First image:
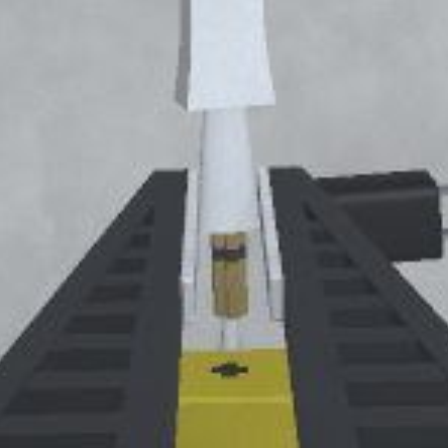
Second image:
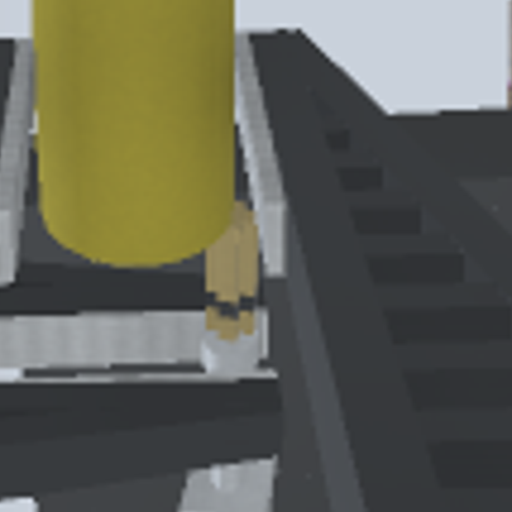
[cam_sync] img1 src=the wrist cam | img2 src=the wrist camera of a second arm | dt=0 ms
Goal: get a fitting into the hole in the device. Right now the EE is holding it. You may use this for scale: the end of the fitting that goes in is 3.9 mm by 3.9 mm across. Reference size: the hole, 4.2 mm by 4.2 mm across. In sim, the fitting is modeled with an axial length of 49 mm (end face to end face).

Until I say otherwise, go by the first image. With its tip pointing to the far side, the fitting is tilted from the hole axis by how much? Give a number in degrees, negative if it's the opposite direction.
0
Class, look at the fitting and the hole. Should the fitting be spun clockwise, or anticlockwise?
clockwise
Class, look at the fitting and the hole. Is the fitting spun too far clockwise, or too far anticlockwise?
anticlockwise
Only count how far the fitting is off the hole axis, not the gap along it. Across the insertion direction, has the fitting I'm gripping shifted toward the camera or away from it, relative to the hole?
It has shifted away from the camera.
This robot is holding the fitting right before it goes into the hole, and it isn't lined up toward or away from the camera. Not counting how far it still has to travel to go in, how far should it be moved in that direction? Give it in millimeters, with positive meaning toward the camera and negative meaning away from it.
+7.3 mm
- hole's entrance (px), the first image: (229, 370)
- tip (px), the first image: (230, 314)
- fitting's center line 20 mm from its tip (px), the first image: (225, 153)
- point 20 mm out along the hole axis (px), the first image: (223, 203)
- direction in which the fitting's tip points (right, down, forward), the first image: [0.04, 0.98, 0.17]
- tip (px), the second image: (232, 214)
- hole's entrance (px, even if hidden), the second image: (140, 176)
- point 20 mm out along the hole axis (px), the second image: (143, 381)
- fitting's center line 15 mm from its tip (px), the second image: (231, 366)
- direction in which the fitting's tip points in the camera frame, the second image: [-0.02, -0.90, -0.43]
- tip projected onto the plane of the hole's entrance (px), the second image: (232, 170)
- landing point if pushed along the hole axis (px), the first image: (231, 346)
